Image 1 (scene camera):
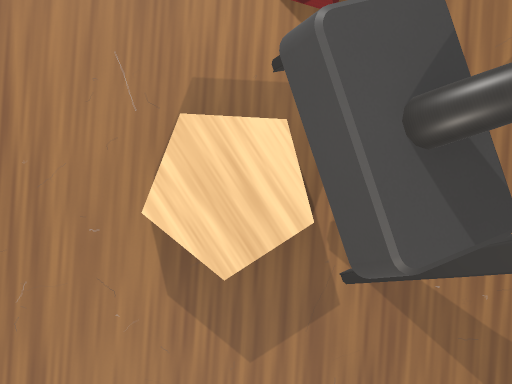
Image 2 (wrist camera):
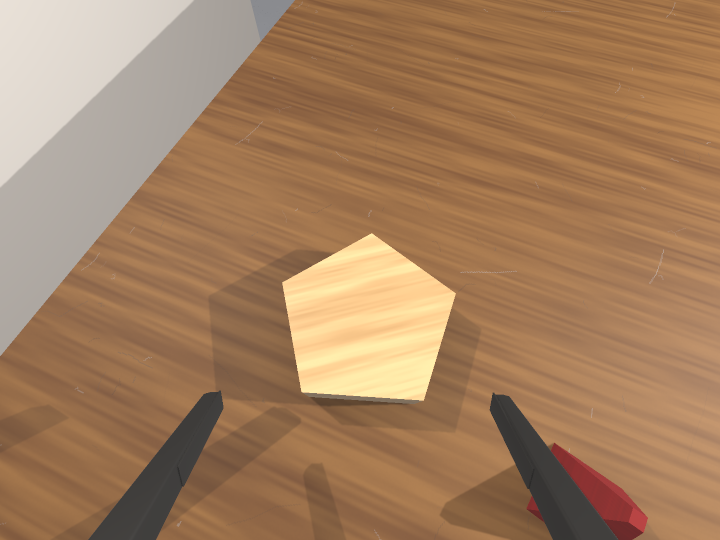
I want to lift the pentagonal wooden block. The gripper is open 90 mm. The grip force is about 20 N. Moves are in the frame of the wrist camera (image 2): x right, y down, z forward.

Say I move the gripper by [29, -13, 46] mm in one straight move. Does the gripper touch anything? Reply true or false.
true

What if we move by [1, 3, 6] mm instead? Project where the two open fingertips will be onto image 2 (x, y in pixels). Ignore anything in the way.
[230, 402] and [485, 404]

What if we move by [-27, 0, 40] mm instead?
[196, 366] and [396, 367]
